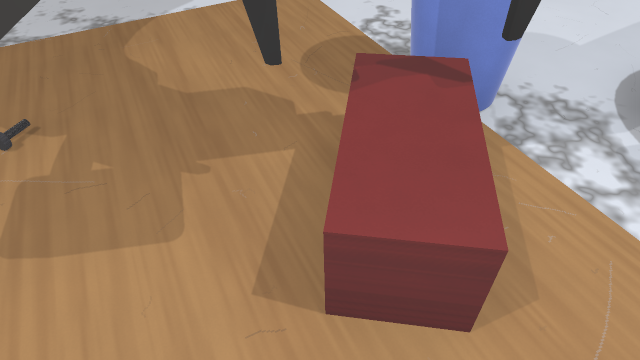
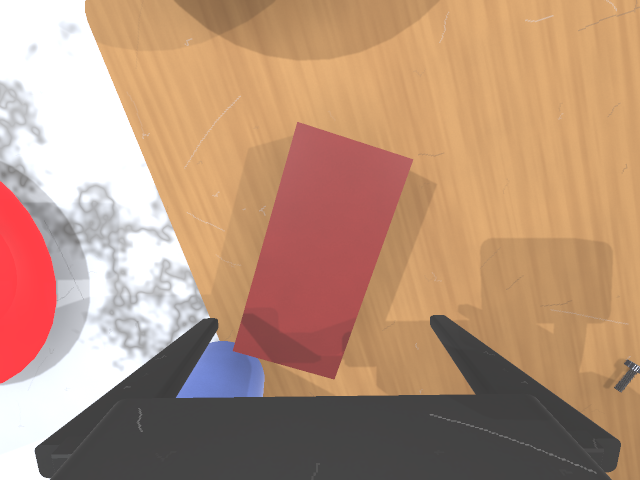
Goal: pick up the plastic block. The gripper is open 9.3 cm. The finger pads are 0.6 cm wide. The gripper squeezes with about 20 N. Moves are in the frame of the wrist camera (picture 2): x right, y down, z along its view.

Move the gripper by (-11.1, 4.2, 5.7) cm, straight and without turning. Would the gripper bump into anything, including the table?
Yes.

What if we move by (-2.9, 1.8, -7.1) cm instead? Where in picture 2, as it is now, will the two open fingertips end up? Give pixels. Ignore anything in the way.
(3, 476) and (403, 472)

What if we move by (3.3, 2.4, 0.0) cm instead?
(294, 376) and (506, 374)

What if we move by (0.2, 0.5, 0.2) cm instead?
(225, 332) and (434, 330)

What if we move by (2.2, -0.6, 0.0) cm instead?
(267, 310) and (479, 307)

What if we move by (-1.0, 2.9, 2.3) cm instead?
(212, 370) and (396, 368)

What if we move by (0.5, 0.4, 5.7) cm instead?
(253, 308) and (407, 305)

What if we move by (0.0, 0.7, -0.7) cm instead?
(213, 343) and (435, 340)
